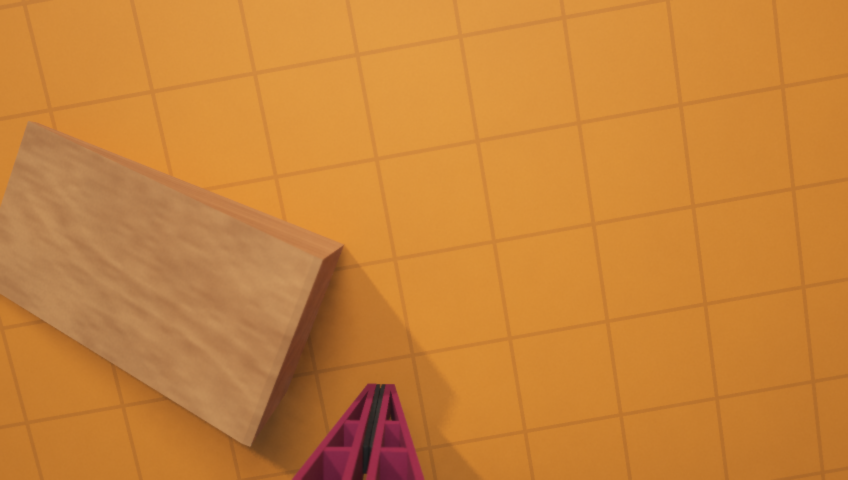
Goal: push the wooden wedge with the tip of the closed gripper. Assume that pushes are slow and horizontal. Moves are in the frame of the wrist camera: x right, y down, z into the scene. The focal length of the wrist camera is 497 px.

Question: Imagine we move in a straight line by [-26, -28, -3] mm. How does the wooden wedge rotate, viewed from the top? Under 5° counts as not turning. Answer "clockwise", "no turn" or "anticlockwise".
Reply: anticlockwise

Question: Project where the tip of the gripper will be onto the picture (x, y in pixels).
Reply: [286, 296]
